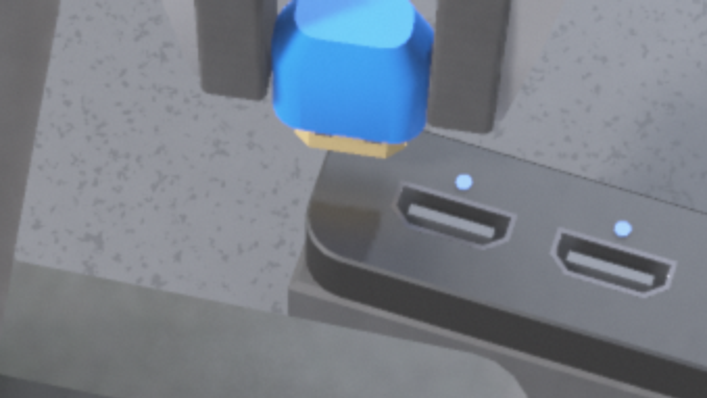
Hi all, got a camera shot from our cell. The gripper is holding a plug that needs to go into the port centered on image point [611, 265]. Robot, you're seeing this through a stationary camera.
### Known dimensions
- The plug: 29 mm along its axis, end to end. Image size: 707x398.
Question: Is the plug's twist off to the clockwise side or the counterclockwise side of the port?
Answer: counterclockwise
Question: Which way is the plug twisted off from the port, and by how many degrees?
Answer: Counterclockwise, 9°
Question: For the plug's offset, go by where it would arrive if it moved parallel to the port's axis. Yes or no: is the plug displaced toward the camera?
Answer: No
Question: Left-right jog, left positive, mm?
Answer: -35 mm
